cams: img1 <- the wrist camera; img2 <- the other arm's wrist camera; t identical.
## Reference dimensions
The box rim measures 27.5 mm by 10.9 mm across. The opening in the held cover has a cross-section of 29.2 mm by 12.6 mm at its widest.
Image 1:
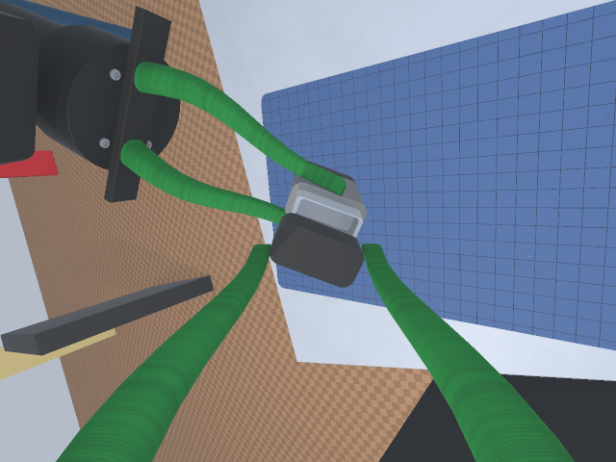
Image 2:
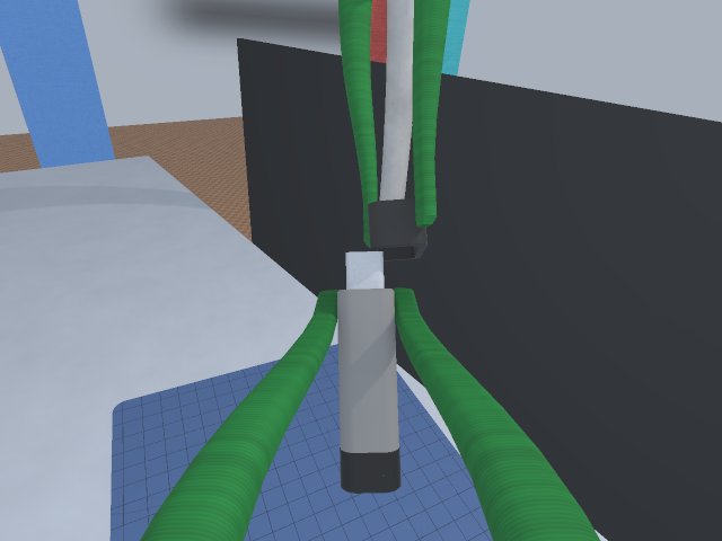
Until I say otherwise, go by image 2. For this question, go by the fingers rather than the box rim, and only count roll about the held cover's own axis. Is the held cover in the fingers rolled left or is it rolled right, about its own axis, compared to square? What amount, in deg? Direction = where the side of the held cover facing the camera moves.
Left, 23 degrees

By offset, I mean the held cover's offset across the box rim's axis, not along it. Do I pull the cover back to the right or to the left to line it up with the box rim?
left

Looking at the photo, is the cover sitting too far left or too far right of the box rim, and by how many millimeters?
Too far right, 10.4 mm

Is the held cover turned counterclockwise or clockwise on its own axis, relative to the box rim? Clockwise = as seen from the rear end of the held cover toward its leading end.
Clockwise

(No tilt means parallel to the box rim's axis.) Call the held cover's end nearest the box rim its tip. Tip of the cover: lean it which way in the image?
Left

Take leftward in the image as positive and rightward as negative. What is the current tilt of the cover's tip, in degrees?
-2°
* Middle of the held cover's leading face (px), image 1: (316, 243)
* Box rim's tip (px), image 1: (326, 219)
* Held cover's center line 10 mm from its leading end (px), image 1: (316, 252)
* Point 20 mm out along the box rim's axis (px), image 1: (327, 238)
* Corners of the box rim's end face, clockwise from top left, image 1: (297, 194), (364, 219), (353, 243), (288, 220)
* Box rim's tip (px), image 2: (365, 257)
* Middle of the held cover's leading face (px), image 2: (397, 254)
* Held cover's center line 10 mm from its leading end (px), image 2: (395, 223)
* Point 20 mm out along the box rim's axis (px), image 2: (363, 195)
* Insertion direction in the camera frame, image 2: [0.03, 1.00, -0.08]
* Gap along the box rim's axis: 0.6 mm
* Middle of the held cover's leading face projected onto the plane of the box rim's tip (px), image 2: (397, 256)
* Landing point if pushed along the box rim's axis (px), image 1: (316, 242)
